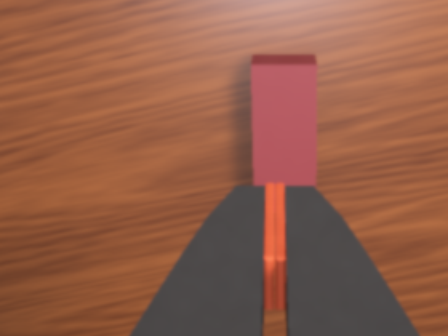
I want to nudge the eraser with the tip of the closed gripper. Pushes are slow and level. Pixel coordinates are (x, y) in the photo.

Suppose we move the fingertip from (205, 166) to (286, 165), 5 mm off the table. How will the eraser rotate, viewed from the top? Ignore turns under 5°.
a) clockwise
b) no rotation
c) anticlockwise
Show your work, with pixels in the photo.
In the photo, it goes mostly right.
The center of mass is at (284, 134).
The push's line passes below the center of mass.
Pushing right, below the center of mass, turns it counterclockwise.
Answer: c
